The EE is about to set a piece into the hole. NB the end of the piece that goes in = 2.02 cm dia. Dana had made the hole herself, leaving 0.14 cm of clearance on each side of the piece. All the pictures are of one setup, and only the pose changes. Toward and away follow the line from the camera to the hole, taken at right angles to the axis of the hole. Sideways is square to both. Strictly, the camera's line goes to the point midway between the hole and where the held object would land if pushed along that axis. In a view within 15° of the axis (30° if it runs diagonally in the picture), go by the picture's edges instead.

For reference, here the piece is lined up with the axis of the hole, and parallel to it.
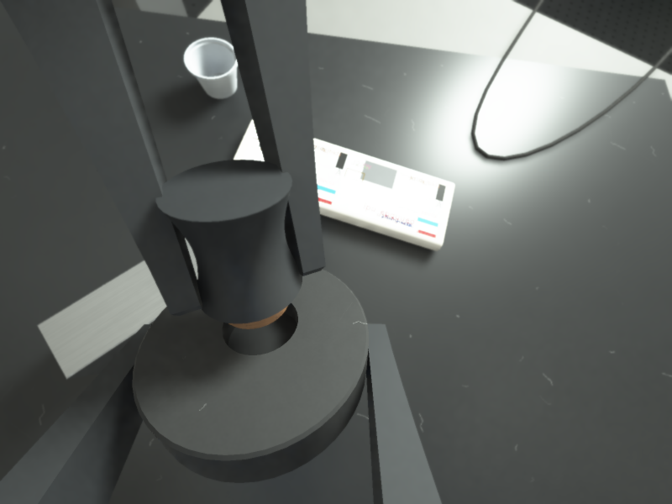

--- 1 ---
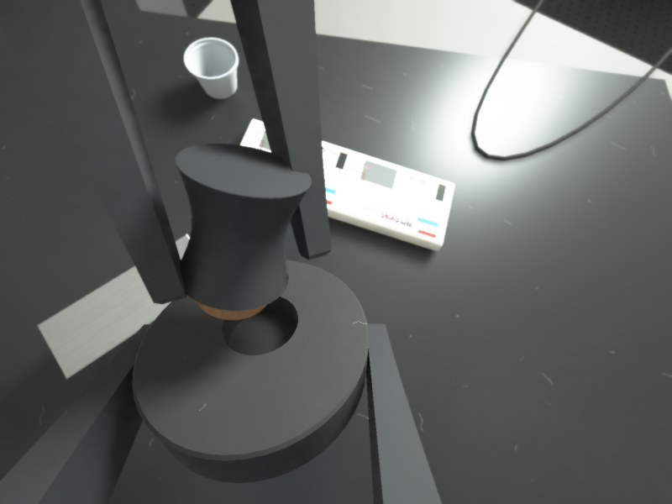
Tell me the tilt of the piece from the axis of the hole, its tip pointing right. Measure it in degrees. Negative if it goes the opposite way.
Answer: -16
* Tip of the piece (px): (233, 294)
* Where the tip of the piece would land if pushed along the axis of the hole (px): (242, 325)
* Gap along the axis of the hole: 13.8 mm

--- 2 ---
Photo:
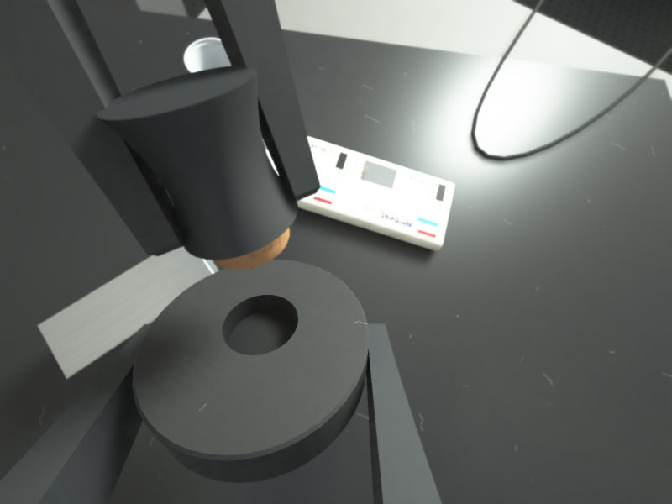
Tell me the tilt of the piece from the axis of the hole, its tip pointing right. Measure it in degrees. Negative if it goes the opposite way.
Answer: 10
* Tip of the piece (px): (252, 243)
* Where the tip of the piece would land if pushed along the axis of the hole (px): (268, 316)
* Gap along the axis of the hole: 29.2 mm

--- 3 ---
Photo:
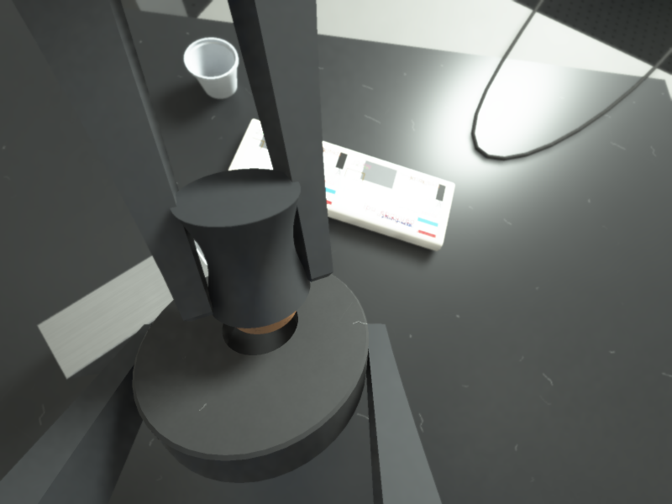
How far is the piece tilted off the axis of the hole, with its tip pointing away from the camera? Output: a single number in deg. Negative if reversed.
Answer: -2
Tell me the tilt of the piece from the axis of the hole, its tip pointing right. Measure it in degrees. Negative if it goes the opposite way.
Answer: 0
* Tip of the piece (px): (264, 307)
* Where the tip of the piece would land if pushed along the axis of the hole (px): (267, 322)
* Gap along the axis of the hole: 6.9 mm
